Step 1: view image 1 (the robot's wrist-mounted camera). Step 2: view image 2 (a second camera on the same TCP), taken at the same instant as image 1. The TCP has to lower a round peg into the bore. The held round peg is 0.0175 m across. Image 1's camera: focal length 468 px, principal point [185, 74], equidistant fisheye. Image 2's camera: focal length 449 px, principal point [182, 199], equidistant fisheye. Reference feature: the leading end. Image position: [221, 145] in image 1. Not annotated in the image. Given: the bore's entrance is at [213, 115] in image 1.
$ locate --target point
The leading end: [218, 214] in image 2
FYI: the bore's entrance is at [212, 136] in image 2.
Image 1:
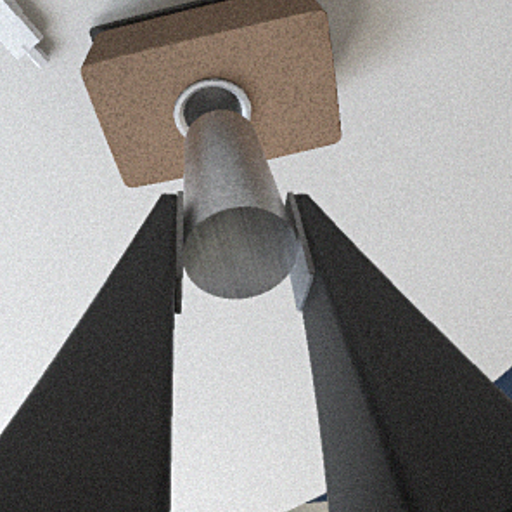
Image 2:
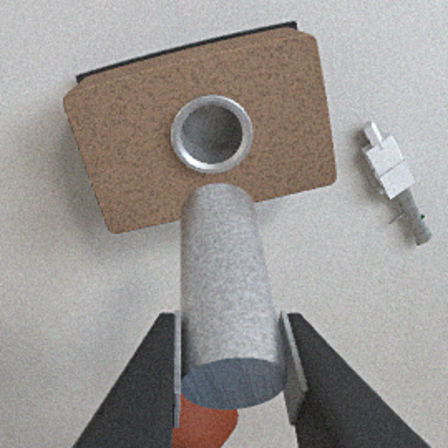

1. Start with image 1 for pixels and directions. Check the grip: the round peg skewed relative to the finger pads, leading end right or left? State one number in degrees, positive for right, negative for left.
1

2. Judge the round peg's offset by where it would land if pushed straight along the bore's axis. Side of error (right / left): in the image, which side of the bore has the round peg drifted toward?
Right

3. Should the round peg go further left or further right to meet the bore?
left

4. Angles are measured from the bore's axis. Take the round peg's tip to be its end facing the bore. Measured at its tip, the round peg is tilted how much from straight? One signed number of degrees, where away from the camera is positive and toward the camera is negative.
+11°

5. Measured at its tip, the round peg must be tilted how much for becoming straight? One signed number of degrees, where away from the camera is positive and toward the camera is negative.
-11°

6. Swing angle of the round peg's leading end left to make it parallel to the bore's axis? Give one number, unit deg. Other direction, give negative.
-1

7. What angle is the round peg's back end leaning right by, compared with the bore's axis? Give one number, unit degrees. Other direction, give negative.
1

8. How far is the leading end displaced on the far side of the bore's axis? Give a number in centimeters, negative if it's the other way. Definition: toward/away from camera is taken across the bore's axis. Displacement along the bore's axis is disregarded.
-0.91

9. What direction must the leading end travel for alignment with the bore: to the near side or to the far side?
far side
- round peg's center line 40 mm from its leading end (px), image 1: [237, 240]
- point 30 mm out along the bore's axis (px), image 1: [219, 176]
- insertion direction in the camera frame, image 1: [0.00, -0.42, 0.91]
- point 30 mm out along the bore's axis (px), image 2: [220, 177]
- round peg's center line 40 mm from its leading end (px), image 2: [232, 364]
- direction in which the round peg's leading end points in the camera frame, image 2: [0.00, -0.60, 0.80]
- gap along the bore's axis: 3.01 cm
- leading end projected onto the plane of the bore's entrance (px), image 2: [210, 166]
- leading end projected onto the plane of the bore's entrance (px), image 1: [214, 87]

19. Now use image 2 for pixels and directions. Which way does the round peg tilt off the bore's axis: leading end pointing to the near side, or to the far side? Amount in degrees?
near side, 11°

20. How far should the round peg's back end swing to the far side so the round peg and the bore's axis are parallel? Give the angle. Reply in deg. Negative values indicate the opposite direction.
-11

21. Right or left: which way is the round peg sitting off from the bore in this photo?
left
